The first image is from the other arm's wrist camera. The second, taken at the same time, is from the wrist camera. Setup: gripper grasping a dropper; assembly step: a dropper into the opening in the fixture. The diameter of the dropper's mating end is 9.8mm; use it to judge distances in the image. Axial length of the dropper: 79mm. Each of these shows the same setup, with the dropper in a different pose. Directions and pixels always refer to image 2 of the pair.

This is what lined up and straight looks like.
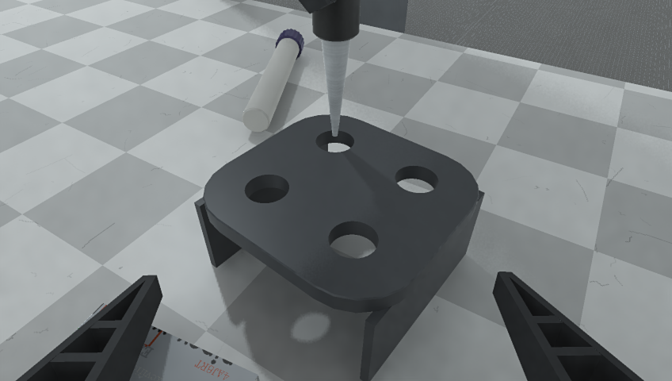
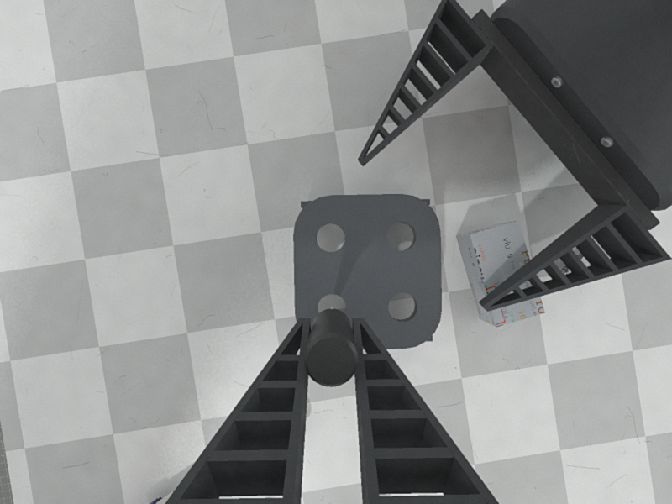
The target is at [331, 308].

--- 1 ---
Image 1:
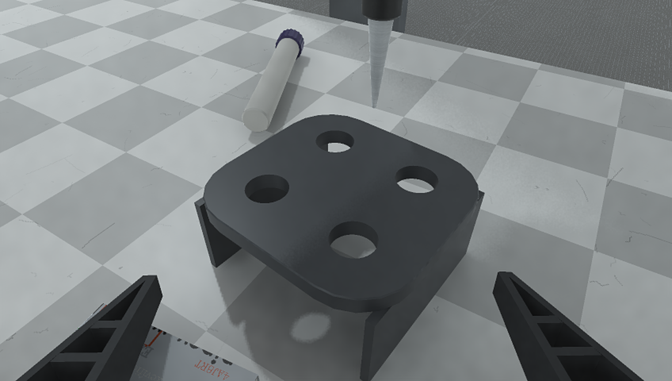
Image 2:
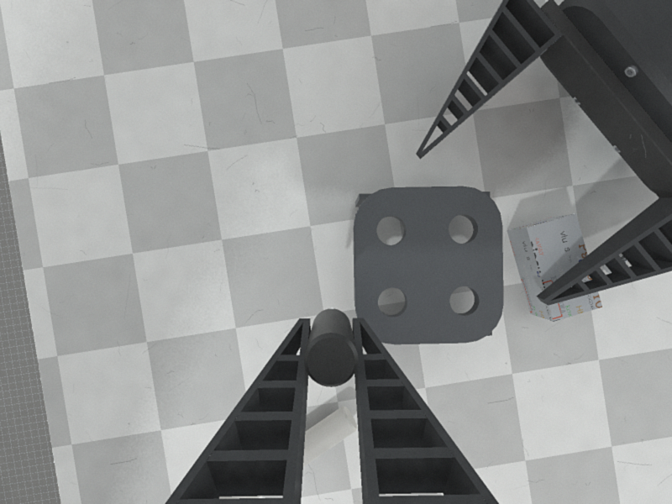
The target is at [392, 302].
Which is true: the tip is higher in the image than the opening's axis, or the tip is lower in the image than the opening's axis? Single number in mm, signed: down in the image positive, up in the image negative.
4

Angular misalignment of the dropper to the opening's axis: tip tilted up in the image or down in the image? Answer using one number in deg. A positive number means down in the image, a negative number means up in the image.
0

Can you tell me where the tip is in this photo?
[331, 309]

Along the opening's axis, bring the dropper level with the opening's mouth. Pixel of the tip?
[331, 309]

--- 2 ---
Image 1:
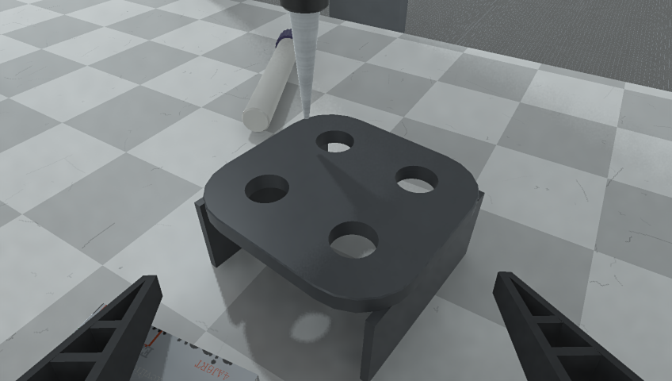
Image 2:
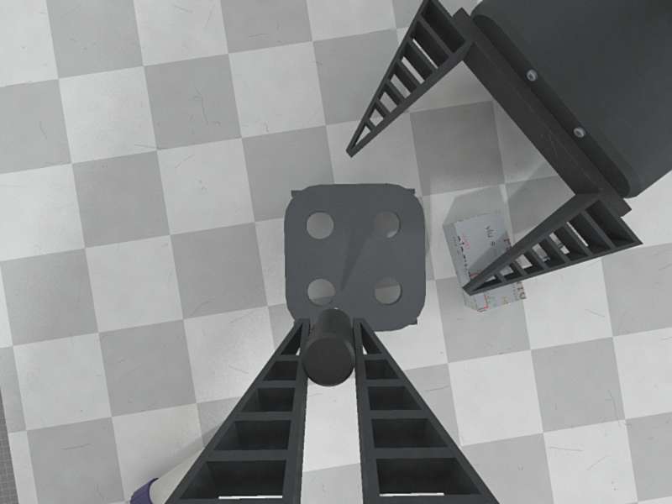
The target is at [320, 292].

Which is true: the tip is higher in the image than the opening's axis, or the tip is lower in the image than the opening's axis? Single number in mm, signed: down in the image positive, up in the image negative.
7

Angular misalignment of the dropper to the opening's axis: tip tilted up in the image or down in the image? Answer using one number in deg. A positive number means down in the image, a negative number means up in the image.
0

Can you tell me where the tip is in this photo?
[335, 309]

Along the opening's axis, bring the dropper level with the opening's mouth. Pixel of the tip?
[335, 306]
